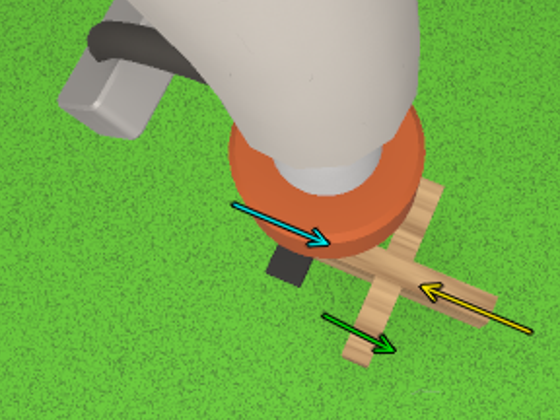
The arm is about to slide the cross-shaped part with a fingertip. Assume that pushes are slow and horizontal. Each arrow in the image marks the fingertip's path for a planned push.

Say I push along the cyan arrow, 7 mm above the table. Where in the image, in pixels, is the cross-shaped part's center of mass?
[392, 273]

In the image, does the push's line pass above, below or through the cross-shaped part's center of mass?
Through it

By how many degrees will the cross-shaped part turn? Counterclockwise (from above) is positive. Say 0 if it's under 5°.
0
